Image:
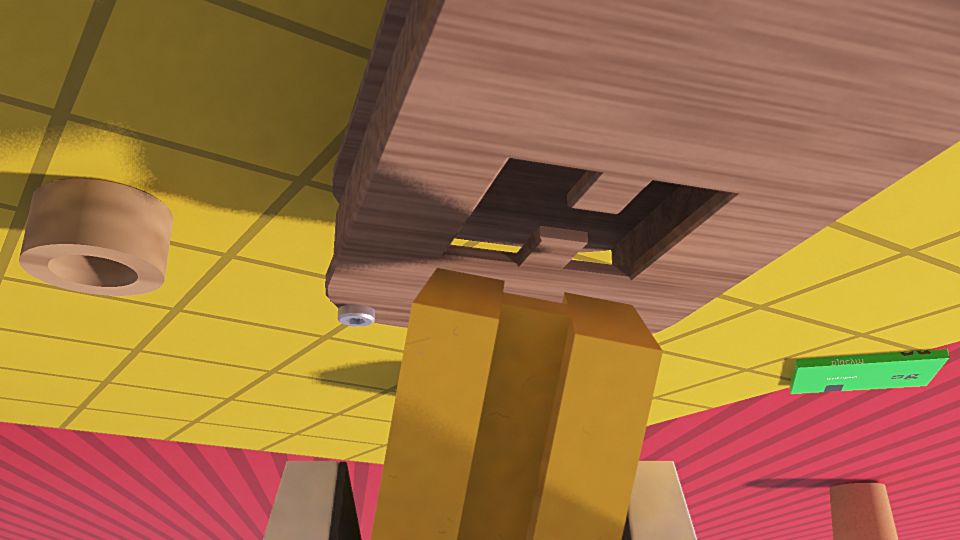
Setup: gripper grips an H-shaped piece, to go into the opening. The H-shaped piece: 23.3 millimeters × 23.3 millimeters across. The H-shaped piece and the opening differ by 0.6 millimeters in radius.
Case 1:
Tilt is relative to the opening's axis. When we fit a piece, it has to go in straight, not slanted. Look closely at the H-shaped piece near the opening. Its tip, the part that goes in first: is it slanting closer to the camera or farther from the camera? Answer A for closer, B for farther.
A

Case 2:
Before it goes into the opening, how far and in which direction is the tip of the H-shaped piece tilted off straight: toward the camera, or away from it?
30° toward the camera

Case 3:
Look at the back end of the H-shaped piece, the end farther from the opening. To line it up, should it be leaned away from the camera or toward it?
Toward it

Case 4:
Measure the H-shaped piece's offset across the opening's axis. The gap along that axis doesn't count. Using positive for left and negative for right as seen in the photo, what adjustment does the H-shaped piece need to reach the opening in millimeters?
-5 mm

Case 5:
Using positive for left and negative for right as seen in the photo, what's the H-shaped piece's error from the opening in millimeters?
+5 mm

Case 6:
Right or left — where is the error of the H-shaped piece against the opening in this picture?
Left

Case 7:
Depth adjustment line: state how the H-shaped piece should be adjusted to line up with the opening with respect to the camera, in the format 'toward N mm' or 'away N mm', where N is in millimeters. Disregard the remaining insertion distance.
away 3 mm

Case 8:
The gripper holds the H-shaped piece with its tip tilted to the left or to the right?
The tip is tilted to the right.

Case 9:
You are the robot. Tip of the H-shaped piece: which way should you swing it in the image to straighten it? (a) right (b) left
b
